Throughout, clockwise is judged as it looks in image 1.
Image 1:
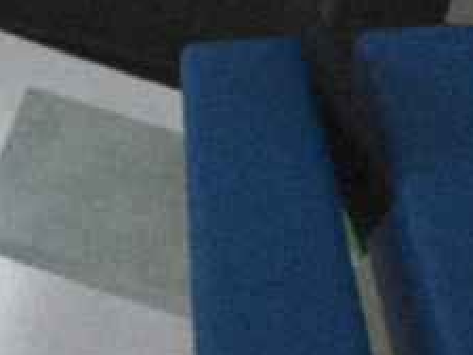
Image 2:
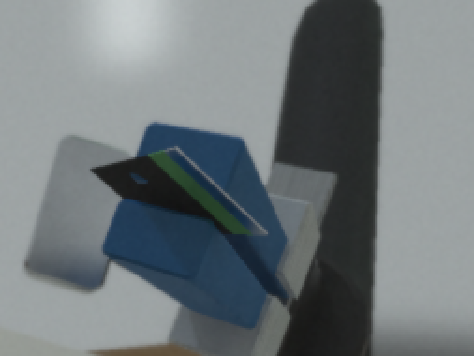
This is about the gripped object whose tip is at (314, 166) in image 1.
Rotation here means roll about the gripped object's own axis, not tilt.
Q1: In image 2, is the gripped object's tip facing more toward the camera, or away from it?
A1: Toward

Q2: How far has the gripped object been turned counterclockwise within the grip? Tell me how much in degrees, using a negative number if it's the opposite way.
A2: 16.4

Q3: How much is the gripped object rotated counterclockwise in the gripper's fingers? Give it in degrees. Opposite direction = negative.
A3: 16.4
